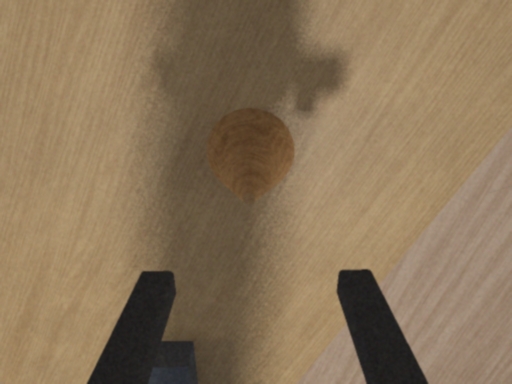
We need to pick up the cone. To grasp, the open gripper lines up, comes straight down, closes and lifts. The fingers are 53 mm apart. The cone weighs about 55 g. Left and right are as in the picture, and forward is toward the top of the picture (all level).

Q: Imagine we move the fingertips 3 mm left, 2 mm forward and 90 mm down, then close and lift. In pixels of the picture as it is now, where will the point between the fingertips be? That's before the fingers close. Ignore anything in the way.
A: (249, 176)

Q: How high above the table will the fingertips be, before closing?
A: 55 mm

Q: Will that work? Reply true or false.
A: true
